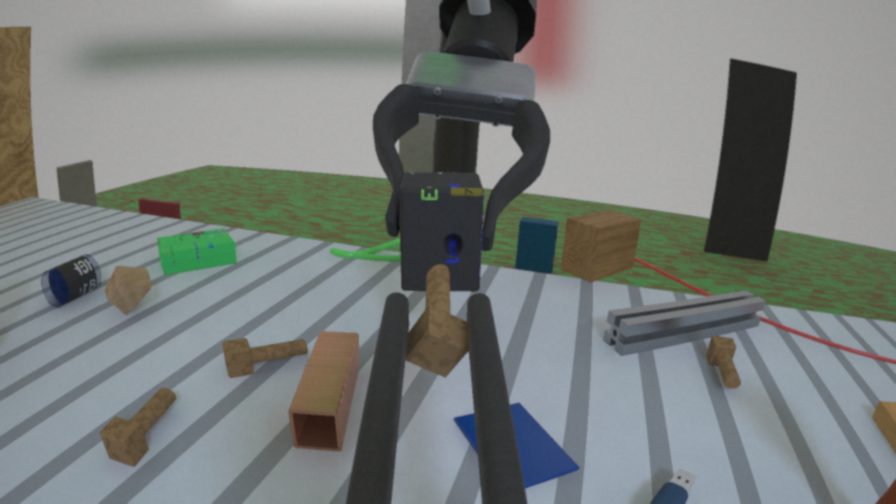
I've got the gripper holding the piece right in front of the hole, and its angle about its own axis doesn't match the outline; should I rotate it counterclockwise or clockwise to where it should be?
Rotate it 30.6° counterclockwise.

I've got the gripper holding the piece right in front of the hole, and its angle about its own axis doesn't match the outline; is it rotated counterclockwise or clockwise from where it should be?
It's rotated 30.6° clockwise from where it should be.

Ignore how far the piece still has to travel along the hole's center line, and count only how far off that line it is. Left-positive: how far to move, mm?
-6.4 mm

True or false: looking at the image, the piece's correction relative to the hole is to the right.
True

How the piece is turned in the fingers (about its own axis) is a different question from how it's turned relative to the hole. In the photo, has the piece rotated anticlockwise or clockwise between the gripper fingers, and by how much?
It has rotated 30.6° clockwise between the fingers.

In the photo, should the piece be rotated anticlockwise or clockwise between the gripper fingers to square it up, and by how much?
It should be rotated 30.6° anticlockwise between the fingers.

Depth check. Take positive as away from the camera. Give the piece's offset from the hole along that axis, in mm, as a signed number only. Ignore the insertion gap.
-4.5

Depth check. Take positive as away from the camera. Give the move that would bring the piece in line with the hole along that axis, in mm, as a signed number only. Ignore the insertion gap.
+4.5

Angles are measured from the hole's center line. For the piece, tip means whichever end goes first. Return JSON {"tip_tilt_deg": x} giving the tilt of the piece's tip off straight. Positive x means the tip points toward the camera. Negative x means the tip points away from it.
{"tip_tilt_deg": 7.2}

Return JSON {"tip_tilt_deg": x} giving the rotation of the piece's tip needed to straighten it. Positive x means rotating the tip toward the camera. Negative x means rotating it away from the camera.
{"tip_tilt_deg": -7.2}

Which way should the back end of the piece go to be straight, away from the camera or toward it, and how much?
Toward the camera, 7.2 degrees.
